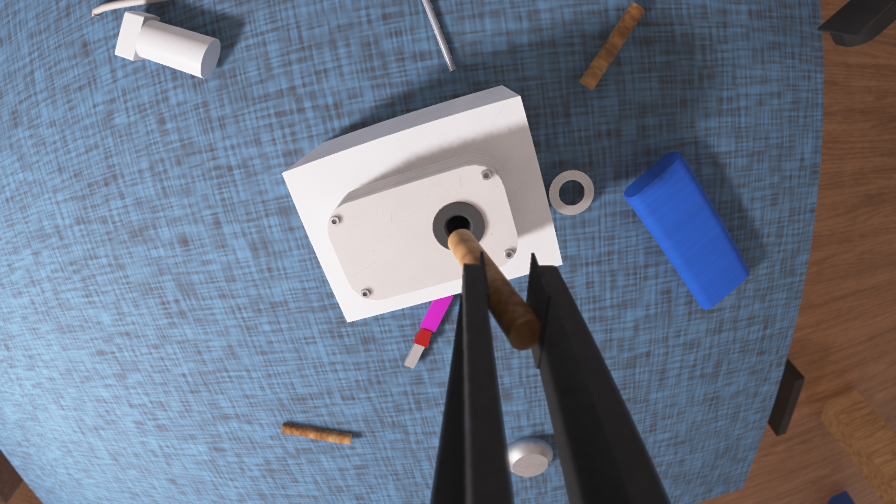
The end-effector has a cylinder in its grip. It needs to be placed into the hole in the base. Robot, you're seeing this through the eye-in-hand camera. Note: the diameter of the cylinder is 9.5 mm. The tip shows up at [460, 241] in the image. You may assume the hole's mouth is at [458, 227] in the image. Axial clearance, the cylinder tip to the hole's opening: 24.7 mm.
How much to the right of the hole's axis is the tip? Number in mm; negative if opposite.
0.6

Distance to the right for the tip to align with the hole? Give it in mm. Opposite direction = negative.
-0.6

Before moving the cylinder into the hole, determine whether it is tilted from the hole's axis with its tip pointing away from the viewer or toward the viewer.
Toward

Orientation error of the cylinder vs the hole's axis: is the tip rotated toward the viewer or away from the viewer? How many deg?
Toward, 2 degrees

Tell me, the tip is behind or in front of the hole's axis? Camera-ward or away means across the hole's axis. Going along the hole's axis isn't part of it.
In front

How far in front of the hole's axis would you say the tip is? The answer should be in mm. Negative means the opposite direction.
4.2

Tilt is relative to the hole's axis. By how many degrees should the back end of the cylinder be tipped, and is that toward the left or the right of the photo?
15°, toward the left.

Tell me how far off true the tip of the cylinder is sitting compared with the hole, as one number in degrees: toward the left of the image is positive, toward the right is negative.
15°
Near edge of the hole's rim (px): [458, 216]
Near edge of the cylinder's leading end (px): [460, 228]
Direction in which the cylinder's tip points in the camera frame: [-0.26, -0.41, 0.87]
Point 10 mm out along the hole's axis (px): [459, 236]
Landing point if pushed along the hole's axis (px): [459, 217]
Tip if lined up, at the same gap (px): [459, 252]
